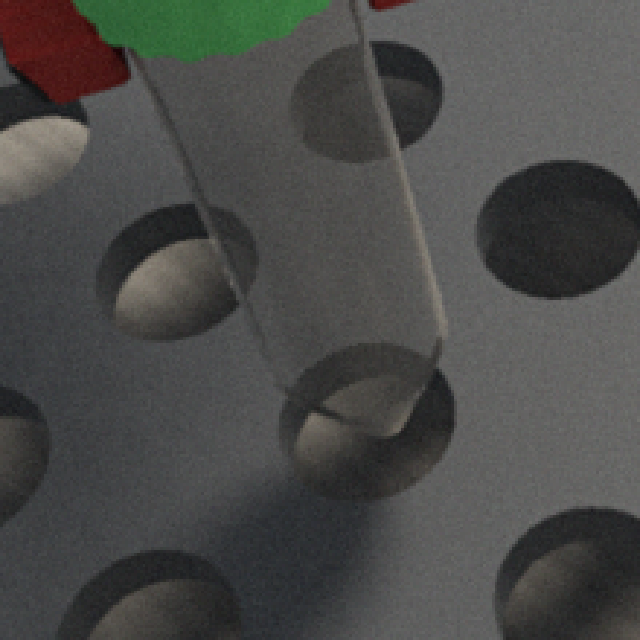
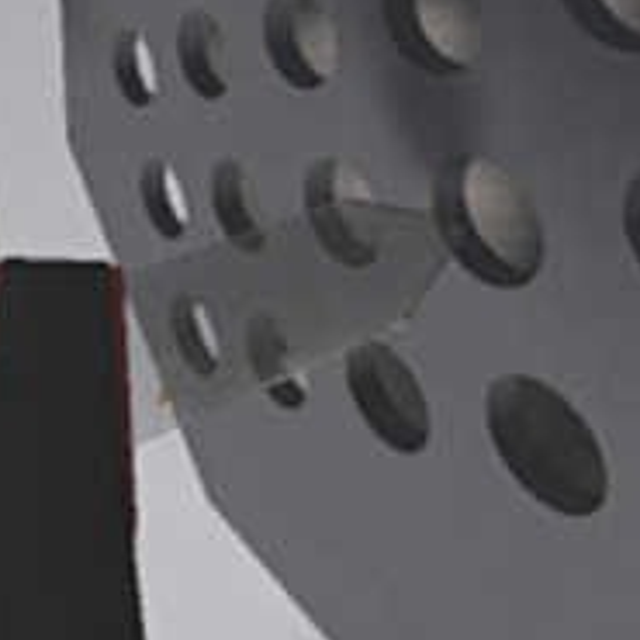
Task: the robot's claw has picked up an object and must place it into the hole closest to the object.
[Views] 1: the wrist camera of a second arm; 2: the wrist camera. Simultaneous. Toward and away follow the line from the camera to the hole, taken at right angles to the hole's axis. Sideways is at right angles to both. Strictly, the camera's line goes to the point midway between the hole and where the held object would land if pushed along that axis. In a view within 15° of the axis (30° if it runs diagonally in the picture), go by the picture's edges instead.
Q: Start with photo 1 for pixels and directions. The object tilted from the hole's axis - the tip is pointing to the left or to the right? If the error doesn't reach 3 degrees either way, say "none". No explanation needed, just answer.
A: none

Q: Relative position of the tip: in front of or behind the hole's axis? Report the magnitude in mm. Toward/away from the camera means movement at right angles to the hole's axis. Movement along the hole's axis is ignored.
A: in front, 2.8 mm

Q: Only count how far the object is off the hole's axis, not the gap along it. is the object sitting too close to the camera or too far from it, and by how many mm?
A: too close to the camera, 2.8 mm
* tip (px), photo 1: [384, 418]
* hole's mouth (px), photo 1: [366, 420]
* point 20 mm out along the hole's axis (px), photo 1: [328, 317]
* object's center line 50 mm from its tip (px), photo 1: [275, 111]
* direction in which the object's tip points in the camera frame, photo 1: [0.14, 0.62, 0.77]
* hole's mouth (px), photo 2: [484, 222]
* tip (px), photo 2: [448, 230]
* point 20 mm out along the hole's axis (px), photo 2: [381, 264]
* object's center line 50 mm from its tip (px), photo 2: [153, 347]
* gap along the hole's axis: 3.8 mm
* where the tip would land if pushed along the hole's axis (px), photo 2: [466, 222]
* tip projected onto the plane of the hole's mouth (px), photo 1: [390, 436]

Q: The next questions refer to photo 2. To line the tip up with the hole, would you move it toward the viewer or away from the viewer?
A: toward

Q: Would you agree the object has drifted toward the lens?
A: No
